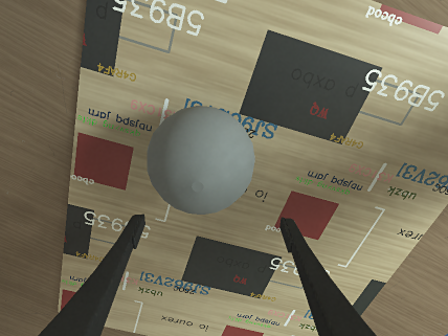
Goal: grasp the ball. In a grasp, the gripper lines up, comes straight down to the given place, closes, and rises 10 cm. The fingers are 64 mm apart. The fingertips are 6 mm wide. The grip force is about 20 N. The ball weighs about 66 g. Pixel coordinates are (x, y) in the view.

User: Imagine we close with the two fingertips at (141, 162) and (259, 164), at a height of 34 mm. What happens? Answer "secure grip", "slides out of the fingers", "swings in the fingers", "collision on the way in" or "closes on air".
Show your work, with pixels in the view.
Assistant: Way in: clear.
The fingers overlap it by 25 mm from their tips.
Width at the pads: 58 mm
Once gripped, the pads press on it about 10° from head-on.
Weight: about 66 g
Center of mass: (200, 160), 0 mm horizontally from the middle of where it's gripped
The pads can hold that.
Answer: secure grip
